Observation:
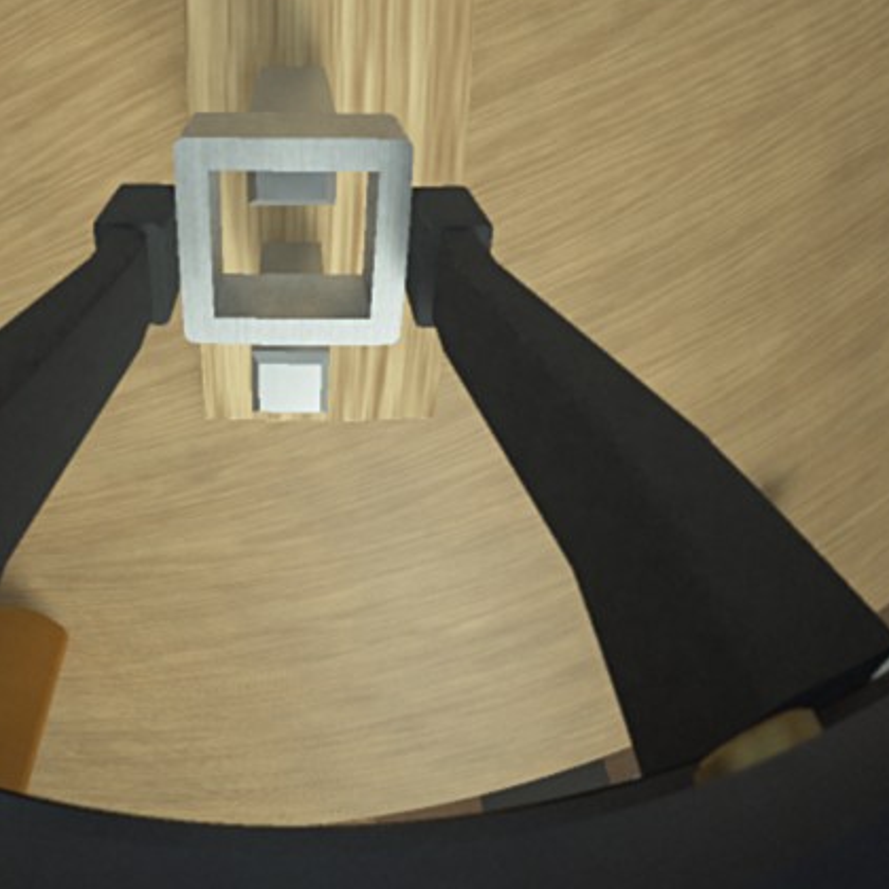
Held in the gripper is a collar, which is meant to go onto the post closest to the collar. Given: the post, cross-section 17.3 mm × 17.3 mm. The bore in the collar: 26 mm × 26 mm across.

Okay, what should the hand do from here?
Shift the collar 5.4 mm towards the camera. Then guide it straight on.
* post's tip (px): (291, 166)
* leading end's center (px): (293, 210)
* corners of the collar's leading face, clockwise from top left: (189, 111), (398, 113), (387, 297), (197, 295)
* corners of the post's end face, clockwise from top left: (256, 132), (327, 133), (326, 200), (256, 199)
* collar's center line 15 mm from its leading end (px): (293, 245)
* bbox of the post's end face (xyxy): [256, 132, 327, 200]
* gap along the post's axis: 8.3 mm
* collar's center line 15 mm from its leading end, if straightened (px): (293, 246)
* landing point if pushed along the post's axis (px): (293, 193)
